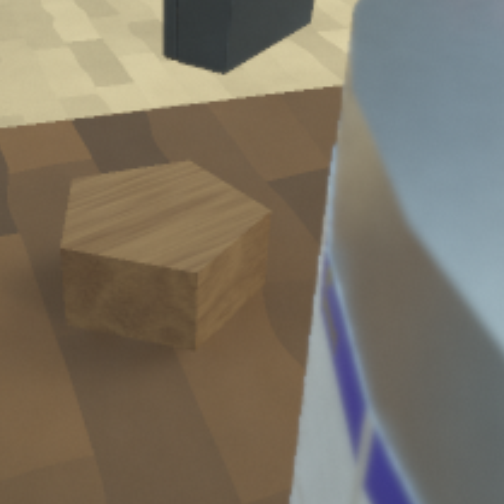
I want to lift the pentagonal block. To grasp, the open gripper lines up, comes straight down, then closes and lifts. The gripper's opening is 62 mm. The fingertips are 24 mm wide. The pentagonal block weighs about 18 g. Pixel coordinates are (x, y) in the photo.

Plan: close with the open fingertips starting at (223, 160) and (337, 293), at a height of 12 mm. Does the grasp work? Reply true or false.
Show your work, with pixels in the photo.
Way in: clear.
The fingers overlap it by 8 mm from their tips.
They only catch its edge, so the first finger pushes it aside.
Answer: false
